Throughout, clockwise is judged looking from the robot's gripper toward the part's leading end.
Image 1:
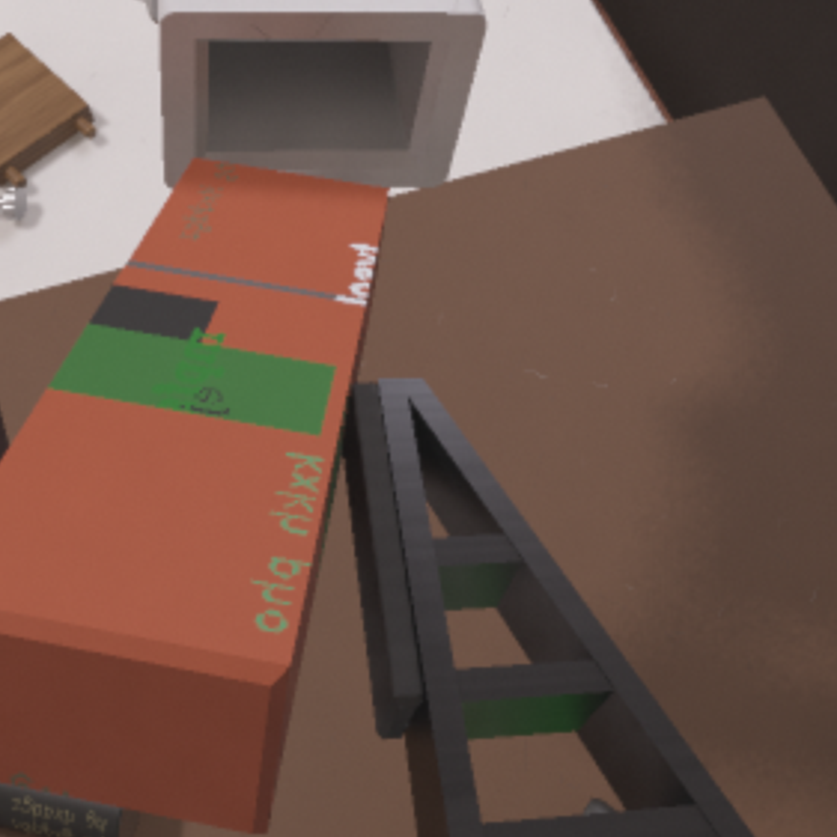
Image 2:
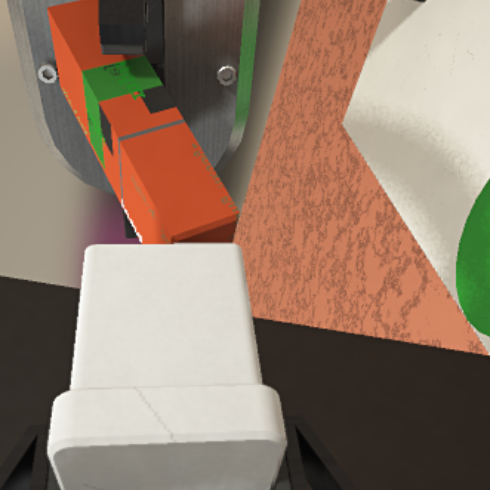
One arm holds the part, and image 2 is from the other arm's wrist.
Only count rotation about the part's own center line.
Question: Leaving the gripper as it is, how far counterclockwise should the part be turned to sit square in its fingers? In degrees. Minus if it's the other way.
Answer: 3.9
